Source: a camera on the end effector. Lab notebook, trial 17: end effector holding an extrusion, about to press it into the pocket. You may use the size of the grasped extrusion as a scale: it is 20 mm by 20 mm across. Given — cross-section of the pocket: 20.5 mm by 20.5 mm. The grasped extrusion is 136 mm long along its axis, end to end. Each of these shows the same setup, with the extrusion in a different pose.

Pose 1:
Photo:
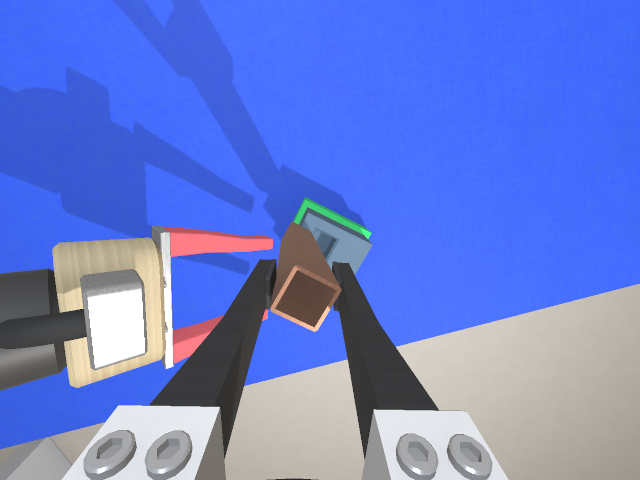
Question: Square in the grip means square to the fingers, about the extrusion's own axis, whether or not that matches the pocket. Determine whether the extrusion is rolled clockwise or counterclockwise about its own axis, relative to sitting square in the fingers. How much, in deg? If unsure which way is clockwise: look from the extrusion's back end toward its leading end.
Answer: clockwise, 27 degrees

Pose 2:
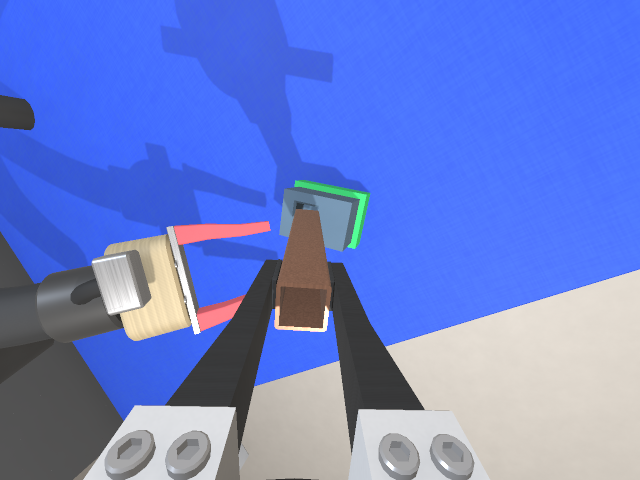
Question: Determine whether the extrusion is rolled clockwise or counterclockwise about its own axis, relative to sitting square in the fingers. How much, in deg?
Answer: clockwise, 2 degrees

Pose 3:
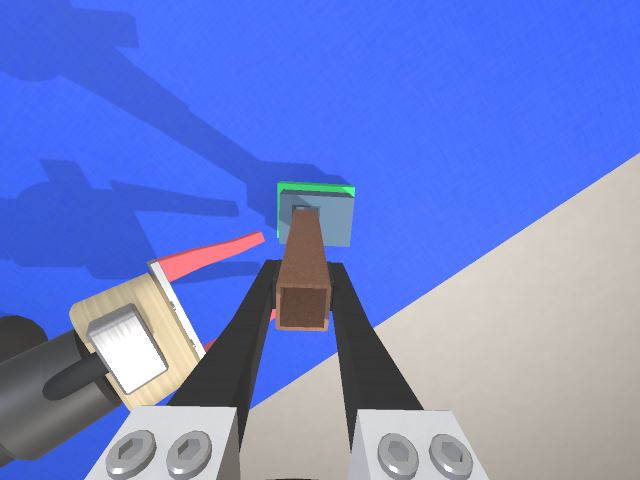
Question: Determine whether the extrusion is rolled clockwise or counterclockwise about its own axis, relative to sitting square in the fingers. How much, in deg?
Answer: 0 degrees

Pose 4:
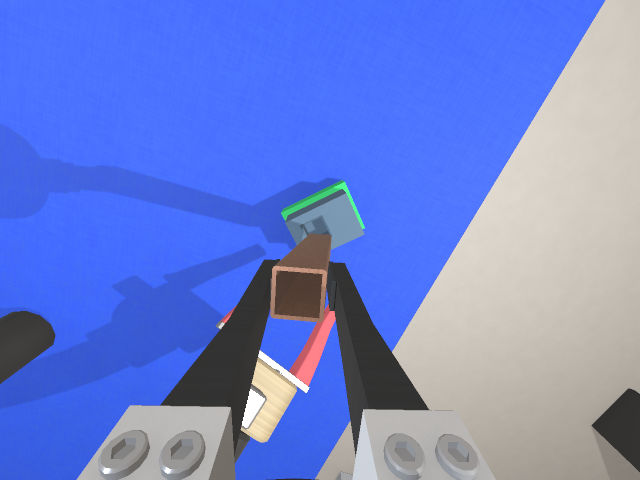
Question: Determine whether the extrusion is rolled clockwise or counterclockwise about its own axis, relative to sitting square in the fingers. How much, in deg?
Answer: clockwise, 1 degree

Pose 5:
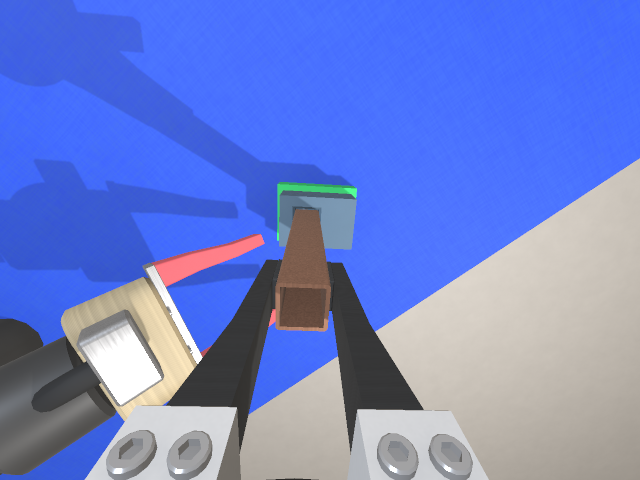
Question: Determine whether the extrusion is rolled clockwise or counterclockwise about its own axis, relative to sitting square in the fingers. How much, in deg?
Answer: 0 degrees

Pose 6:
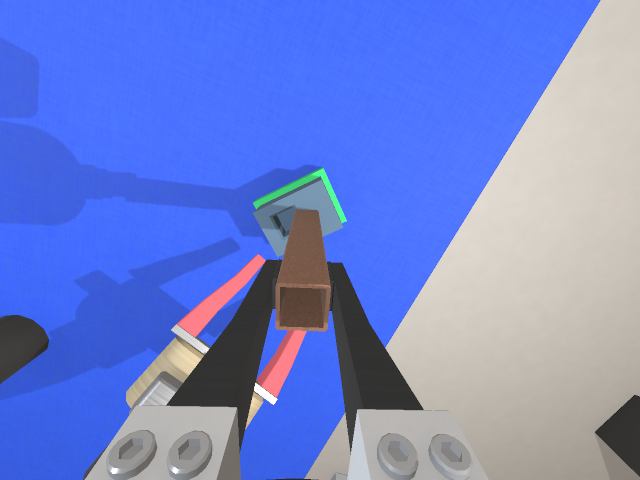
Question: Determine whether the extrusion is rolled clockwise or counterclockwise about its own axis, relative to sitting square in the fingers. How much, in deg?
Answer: 0 degrees

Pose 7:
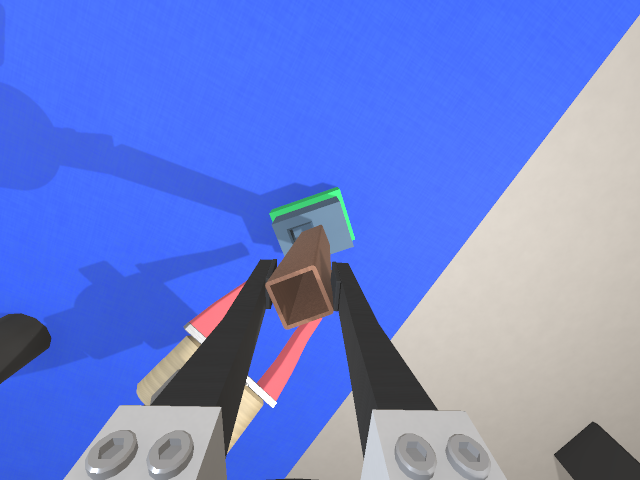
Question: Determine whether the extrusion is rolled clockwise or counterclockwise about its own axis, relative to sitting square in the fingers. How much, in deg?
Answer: counterclockwise, 25 degrees

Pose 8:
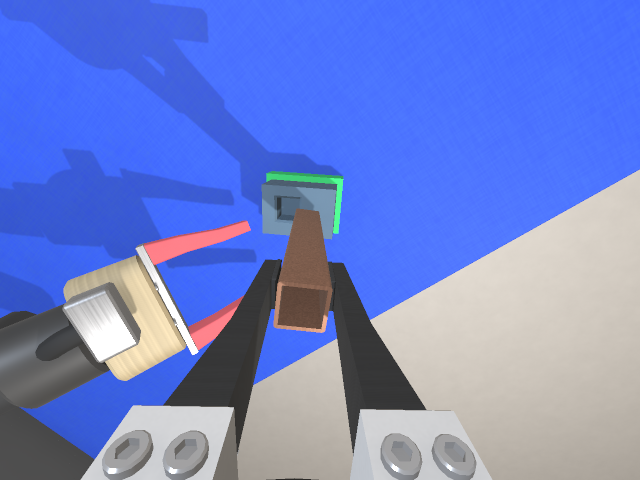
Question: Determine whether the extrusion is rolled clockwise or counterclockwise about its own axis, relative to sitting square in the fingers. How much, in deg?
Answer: clockwise, 5 degrees
